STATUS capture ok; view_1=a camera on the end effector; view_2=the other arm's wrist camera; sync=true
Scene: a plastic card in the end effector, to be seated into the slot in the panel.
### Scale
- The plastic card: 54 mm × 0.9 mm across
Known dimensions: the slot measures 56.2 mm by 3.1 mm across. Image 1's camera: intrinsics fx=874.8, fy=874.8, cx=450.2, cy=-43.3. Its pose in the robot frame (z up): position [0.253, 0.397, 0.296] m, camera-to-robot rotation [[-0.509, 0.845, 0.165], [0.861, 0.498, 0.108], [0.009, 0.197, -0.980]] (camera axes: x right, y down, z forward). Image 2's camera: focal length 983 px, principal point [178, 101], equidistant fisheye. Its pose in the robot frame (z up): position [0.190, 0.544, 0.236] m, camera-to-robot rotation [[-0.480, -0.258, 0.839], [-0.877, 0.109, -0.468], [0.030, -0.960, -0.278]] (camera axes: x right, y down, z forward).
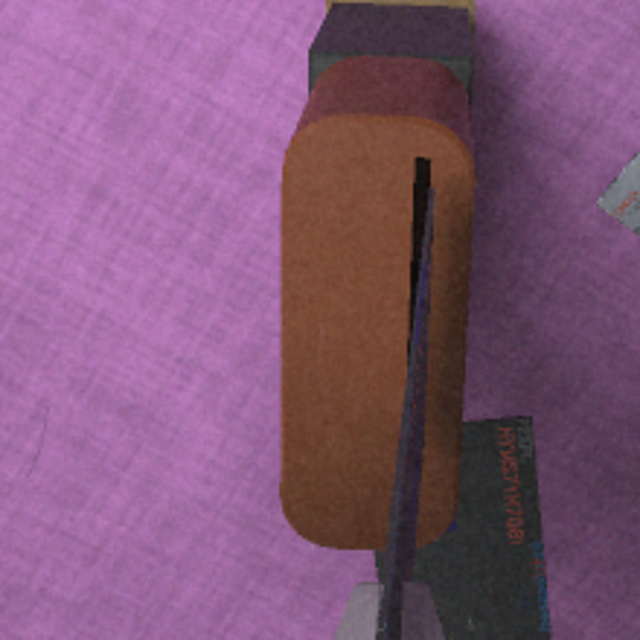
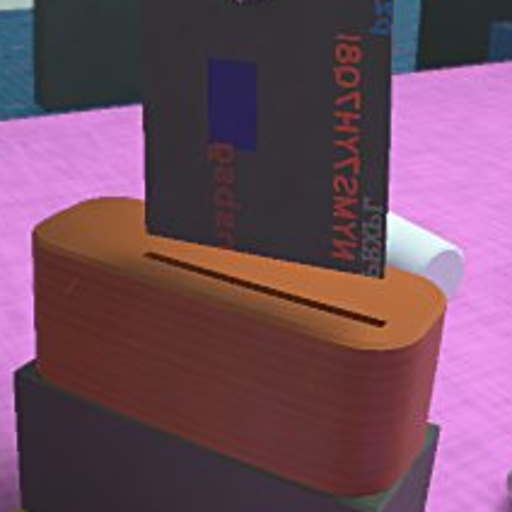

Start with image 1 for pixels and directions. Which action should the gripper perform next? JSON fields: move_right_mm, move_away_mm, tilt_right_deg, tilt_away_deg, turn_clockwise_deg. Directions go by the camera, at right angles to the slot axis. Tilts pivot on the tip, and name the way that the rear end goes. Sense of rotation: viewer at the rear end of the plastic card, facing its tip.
{"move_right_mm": -1.9, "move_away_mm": 0.5, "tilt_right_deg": 3, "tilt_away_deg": -5, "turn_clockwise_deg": 0}
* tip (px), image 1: [427, 318]
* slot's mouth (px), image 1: [417, 295]
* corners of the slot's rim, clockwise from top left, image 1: [414, 157], [431, 158], [420, 424], [404, 423]
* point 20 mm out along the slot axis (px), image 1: [414, 363]
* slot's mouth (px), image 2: [258, 288]
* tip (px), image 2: [258, 255]
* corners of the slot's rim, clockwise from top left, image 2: [141, 255], [149, 251], [388, 321], [382, 328]
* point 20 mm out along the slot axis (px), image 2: [264, 196]
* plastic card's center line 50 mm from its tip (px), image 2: [258, 2]
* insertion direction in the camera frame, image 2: [-0.03, 0.96, 0.28]
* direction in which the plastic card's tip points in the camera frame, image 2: [0.02, 0.98, 0.19]
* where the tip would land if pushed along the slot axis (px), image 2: [255, 292]
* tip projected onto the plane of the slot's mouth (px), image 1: [427, 293]
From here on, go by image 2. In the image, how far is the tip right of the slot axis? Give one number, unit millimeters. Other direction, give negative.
0
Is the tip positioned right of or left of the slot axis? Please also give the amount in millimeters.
0 mm
